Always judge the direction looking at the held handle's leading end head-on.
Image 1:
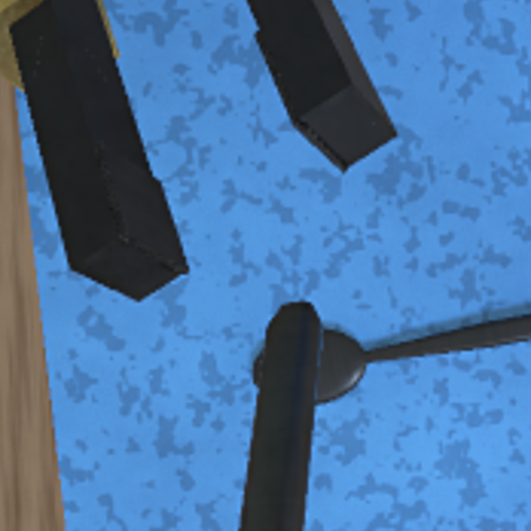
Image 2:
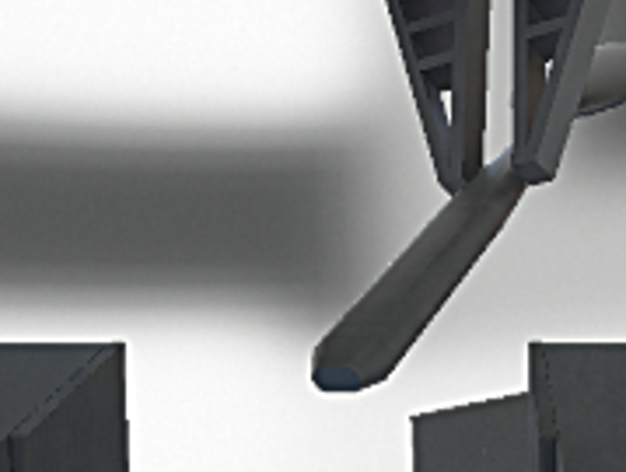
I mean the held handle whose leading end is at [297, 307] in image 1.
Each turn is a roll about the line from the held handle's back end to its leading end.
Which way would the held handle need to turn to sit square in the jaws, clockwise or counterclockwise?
Counterclockwise
